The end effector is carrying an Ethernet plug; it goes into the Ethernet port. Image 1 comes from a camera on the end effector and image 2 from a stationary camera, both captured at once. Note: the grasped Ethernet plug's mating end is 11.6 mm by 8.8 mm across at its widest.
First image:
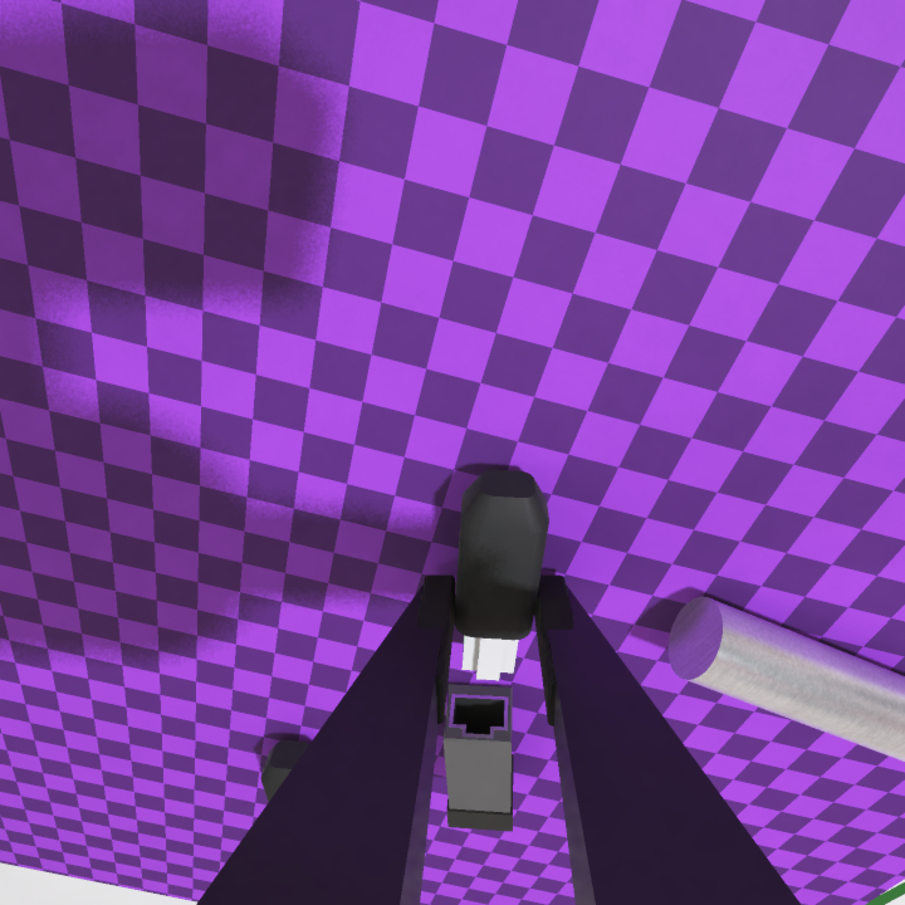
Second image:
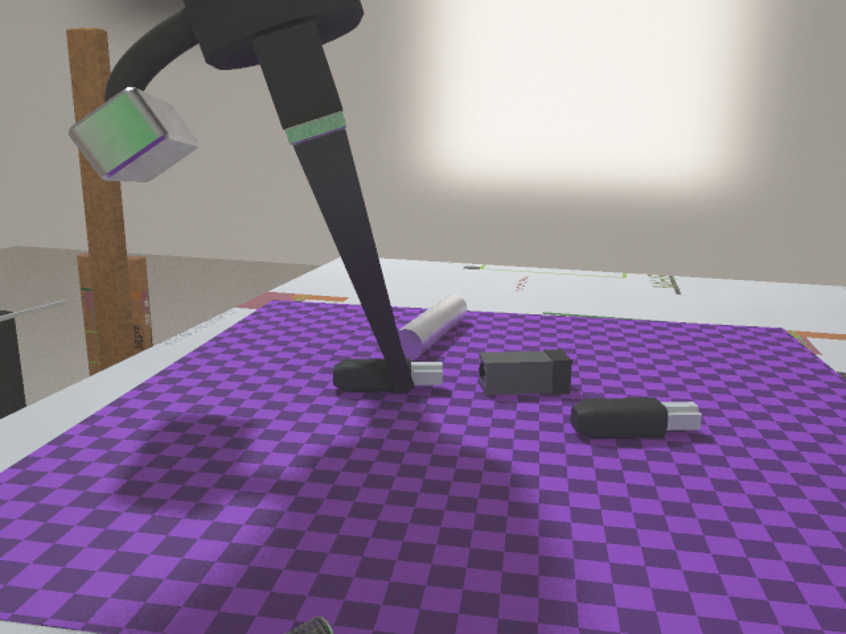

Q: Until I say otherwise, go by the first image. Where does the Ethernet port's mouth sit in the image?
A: [479, 711]
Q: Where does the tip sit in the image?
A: [487, 660]
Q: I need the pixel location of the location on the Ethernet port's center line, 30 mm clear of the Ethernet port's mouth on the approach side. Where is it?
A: [476, 630]
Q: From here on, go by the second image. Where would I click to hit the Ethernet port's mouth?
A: [482, 373]
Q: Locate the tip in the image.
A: [442, 374]
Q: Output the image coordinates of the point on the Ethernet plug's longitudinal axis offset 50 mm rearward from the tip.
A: [335, 375]
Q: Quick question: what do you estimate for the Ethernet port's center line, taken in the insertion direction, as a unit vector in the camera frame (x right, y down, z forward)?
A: [0.99, -0.02, 0.13]
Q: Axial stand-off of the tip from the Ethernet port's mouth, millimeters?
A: 19 mm
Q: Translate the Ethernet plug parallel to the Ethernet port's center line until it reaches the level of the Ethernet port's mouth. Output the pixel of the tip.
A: [481, 373]
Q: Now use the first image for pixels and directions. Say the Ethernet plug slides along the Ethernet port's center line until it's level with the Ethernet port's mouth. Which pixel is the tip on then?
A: [488, 708]
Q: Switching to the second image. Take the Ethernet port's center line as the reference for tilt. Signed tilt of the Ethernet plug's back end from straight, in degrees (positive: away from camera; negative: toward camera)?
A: +4.6°
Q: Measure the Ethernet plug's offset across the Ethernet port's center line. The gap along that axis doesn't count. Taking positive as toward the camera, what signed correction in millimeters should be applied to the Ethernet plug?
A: +2 mm
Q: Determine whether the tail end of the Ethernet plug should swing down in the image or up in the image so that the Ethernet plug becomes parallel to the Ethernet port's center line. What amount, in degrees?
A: Down, 1.3°
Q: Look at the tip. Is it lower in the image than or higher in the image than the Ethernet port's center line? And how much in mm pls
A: 0 mm
